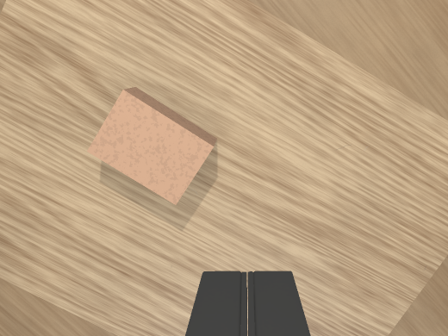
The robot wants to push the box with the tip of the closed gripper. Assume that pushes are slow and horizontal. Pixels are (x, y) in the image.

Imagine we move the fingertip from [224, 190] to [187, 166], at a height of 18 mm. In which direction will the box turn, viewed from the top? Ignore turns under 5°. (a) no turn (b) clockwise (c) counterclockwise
a

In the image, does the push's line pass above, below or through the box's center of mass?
Through it

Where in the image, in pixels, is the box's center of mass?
[155, 144]
